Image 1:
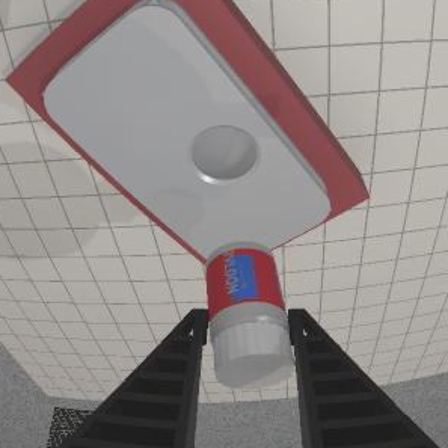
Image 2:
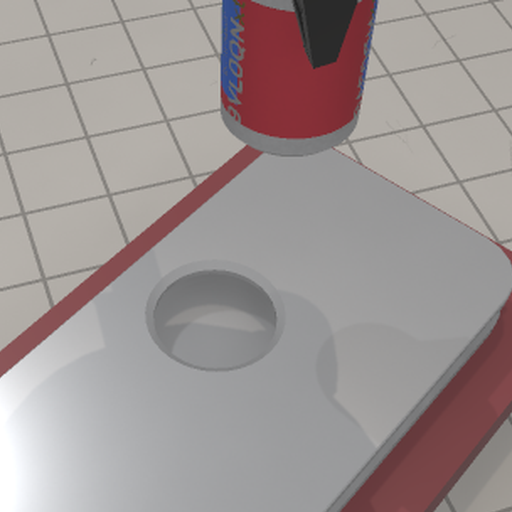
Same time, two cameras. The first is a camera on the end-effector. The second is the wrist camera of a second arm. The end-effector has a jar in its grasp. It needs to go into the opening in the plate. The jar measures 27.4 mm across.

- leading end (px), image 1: (239, 261)
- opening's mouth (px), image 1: (224, 156)
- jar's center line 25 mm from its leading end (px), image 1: (246, 312)
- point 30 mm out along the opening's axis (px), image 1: (223, 198)
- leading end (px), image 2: (288, 118)
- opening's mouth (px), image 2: (215, 313)
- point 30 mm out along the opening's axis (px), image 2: (219, 227)
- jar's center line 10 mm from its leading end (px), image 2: (292, 74)
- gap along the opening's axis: 51.4 mm
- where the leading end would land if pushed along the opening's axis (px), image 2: (267, 284)
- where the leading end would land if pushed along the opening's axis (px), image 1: (237, 181)
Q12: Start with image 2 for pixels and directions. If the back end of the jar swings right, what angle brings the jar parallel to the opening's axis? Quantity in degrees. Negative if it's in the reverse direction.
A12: 2
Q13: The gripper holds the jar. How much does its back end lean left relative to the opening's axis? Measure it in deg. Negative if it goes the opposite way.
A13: 2
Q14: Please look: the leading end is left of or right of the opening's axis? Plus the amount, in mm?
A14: right, 12.2 mm
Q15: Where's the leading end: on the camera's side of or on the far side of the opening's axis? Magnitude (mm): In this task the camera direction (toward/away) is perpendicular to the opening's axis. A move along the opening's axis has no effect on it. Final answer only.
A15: far side, 10.6 mm
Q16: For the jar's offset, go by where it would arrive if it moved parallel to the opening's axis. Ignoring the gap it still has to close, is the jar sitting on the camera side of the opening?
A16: No
